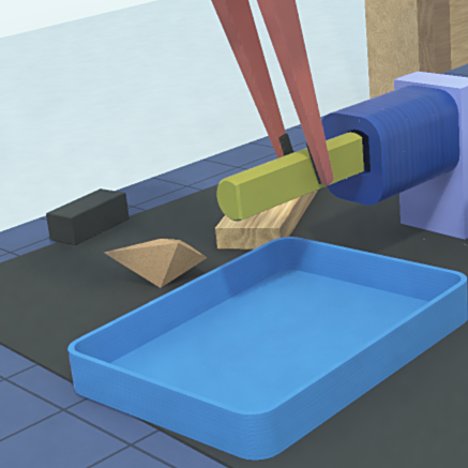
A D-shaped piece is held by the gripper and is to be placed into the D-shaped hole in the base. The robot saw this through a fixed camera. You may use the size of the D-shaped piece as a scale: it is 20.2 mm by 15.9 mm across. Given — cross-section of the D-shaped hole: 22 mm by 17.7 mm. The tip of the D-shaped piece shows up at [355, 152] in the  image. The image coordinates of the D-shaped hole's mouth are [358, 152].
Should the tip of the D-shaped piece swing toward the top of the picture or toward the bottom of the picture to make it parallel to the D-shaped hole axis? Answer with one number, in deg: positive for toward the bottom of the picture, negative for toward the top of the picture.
0
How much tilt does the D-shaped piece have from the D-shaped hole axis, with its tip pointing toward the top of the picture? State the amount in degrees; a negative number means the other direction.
0
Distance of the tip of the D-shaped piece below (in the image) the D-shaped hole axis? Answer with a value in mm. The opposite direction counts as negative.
-0.7
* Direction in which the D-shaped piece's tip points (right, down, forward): [0.75, -0.31, 0.59]
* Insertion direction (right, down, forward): [0.75, -0.31, 0.59]
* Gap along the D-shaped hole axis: 1.8 mm
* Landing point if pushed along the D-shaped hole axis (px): [358, 151]
